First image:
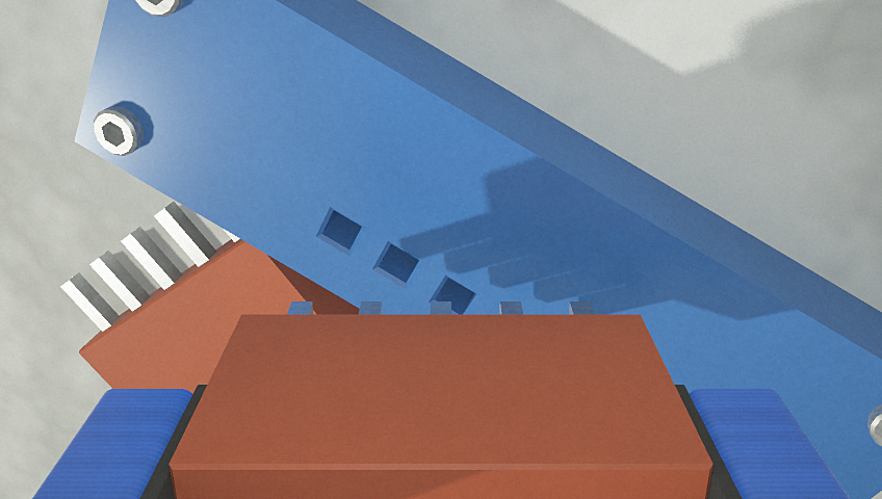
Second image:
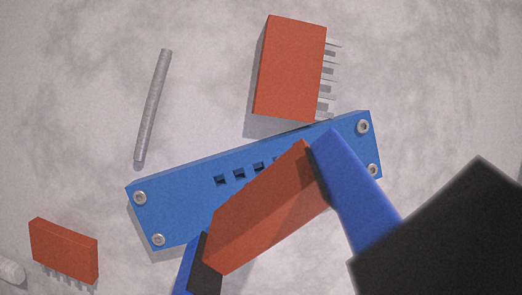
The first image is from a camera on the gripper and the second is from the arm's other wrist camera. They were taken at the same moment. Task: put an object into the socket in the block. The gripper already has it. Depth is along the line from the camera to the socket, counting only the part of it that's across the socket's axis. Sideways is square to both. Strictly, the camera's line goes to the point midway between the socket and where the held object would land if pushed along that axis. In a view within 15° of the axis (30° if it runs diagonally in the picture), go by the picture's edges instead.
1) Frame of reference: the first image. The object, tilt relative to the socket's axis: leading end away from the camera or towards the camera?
Away
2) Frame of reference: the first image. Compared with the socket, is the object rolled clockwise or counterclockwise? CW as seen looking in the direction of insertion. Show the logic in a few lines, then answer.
Across its leading end, its midline runs from [292, 310] to [589, 310]
Matched to the socket, that would run from [304, 247] to [568, 370]
So it's rolled about 28° counterclockwise
Final answer: Counterclockwise
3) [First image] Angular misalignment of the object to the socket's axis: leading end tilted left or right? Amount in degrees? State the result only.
Left, 12 degrees
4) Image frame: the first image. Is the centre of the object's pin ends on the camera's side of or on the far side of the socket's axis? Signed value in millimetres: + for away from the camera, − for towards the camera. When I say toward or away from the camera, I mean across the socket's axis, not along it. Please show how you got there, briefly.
The first image: leading end at [440, 310], socket at [454, 298]
The second image: leading end at [263, 172], socket at [259, 168]
Let g be the gap along the axis, d the offset away from the first image's camera, and s the offset to the right in the first image
s ≈ -0.8 mm
In the first image it looks 1.9 mm out along the axis: 0.58 g + 0.81 d + 0.01 s = 1.9
In the second image it looks 2.2 mm out along the axis: 0.24 g - 0.97 d - 0.05 s = 2.2
Solving: g = 4.8 mm, d = -1.1 mm
Final answer: -1.1
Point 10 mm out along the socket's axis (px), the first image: [432, 346]
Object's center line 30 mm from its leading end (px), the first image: [440, 479]
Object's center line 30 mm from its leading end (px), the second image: [264, 225]
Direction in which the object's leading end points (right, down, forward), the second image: [0.00, -0.39, 0.92]
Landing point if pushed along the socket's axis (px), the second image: [262, 169]
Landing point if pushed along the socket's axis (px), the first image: [451, 289]
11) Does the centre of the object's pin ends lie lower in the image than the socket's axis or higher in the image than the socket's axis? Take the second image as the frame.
Lower
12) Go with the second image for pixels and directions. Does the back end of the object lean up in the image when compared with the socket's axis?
No
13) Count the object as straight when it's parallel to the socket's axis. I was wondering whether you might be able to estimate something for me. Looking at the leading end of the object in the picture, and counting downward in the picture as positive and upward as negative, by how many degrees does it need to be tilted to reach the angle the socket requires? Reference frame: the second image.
+15°
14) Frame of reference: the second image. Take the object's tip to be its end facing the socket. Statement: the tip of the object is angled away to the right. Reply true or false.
true
